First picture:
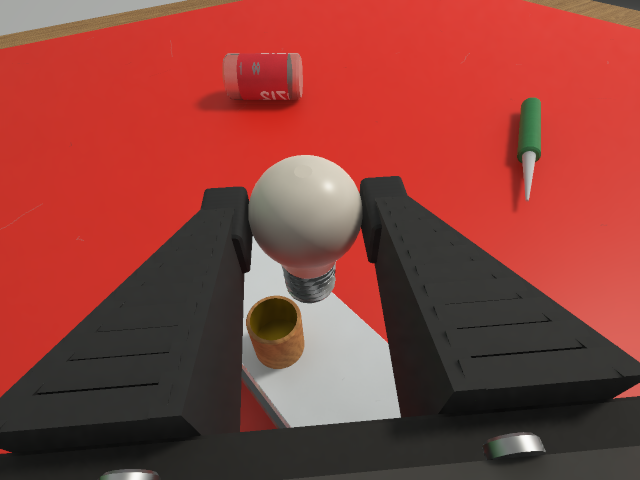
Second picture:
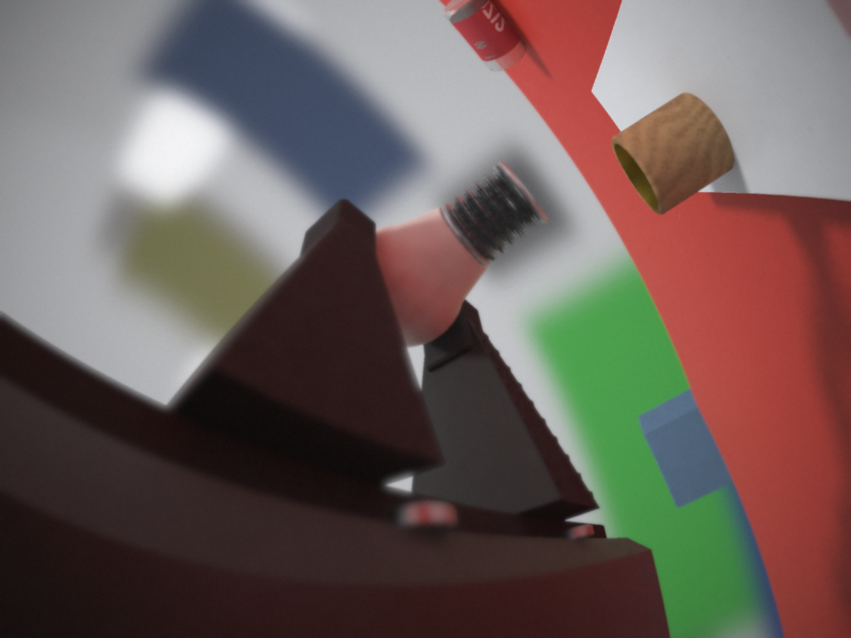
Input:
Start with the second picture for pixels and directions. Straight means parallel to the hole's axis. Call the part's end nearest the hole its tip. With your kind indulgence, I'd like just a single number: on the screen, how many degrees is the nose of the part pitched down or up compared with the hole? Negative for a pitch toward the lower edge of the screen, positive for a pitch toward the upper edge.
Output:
+4°

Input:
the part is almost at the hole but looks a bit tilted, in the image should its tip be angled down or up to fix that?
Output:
its tip should be angled down.

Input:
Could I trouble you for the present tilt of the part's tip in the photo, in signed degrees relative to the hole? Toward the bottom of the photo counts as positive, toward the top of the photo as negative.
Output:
-4°

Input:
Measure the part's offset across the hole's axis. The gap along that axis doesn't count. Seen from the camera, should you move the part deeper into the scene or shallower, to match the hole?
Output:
Deeper

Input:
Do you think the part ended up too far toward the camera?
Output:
Yes

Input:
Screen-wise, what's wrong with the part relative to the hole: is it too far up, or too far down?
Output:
It's too far up on the screen.

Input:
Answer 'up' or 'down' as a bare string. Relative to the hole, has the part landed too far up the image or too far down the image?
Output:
up

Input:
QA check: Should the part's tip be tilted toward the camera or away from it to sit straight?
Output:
The tip should be tilted 5° toward the camera.

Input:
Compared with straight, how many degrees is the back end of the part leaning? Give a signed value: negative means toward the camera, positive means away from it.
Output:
-5°

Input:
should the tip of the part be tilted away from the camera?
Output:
no
